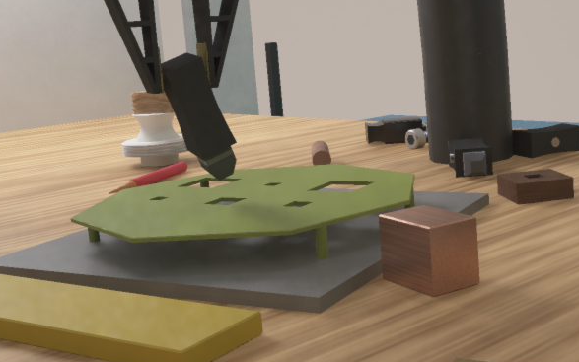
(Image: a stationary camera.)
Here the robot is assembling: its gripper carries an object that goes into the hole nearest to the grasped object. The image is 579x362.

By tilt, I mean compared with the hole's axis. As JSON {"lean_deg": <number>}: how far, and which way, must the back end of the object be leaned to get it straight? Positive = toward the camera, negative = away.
{"lean_deg": -11}
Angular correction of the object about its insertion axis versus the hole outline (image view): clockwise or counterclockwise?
counterclockwise
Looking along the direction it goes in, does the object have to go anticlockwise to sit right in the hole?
Yes
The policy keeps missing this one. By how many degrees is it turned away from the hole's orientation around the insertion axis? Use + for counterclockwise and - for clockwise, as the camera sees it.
-36°
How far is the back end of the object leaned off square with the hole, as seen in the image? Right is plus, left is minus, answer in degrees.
-16°
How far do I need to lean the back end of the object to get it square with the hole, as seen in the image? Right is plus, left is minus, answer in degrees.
16°
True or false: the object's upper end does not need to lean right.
false
